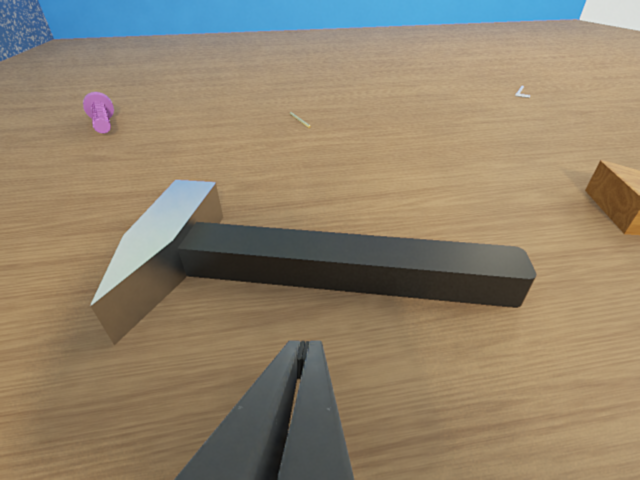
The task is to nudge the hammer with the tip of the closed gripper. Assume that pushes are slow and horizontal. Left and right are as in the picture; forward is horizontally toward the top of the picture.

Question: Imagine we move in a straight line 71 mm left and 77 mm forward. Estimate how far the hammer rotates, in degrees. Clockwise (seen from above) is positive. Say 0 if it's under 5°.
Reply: -11

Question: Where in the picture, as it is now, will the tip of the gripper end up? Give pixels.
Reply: (193, 243)

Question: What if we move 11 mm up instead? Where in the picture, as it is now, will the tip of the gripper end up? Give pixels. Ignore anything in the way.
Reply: (304, 334)

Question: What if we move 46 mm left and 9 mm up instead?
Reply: (196, 337)
